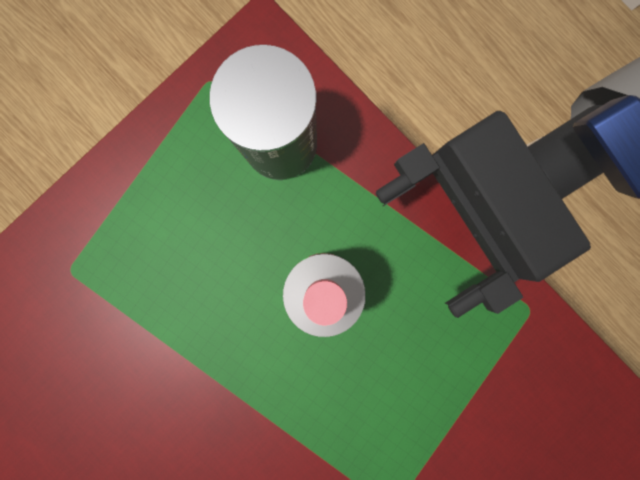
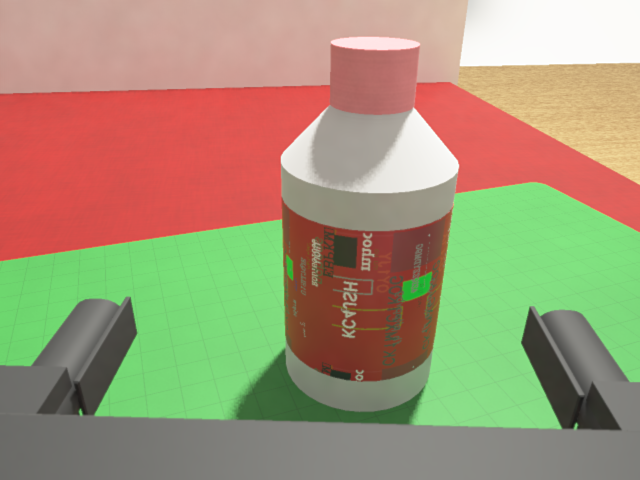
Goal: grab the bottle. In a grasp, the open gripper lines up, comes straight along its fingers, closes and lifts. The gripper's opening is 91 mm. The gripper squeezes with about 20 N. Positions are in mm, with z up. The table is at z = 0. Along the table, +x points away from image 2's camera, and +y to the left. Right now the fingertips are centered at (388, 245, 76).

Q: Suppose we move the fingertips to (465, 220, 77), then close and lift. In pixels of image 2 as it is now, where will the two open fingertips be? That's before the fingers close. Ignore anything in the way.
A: (268, 187) and (520, 192)

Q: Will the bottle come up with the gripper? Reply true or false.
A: true
